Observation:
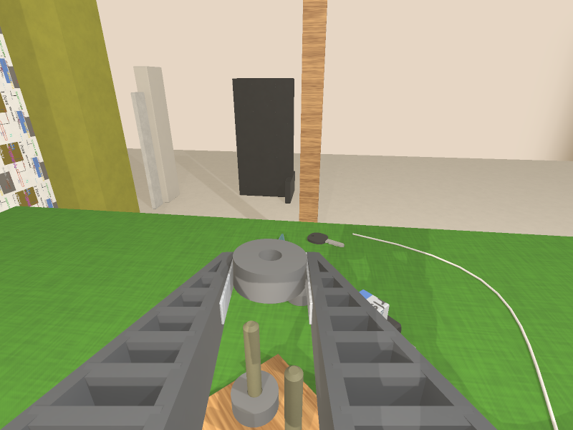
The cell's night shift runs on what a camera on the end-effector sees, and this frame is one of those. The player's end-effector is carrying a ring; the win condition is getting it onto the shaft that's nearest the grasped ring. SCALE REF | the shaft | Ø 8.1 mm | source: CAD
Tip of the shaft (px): [293, 370]
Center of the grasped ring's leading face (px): [269, 281]
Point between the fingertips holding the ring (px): [270, 260]
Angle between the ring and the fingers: 92°
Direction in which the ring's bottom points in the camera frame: [-0.05, 0.93, 0.37]
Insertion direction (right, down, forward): [0.00, 0.92, 0.40]
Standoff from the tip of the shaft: 42.6 mm
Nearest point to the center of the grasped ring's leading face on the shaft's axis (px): [295, 287]
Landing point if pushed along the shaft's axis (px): [271, 363]
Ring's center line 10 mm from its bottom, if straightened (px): [268, 258]
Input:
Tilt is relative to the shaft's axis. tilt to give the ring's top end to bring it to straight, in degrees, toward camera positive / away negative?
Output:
+2°
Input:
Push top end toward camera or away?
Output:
toward
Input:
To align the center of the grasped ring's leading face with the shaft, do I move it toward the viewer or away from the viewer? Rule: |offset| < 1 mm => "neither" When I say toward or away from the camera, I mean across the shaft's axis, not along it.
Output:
Toward
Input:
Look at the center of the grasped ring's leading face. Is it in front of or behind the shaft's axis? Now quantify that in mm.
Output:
Behind, 3.8 mm
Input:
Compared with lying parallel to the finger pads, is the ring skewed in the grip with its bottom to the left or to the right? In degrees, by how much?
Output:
Left, 3°
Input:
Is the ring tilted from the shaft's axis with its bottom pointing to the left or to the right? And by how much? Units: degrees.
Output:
Left, 3°
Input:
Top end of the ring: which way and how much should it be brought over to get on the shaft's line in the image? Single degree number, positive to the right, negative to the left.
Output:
-3°
